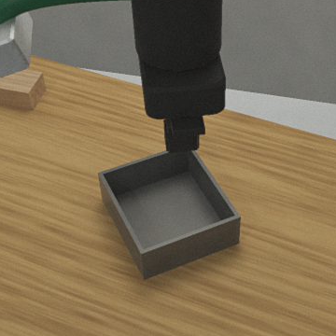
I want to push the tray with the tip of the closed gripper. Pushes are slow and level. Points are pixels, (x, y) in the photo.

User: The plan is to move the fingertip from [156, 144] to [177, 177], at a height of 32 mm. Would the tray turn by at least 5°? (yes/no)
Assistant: yes
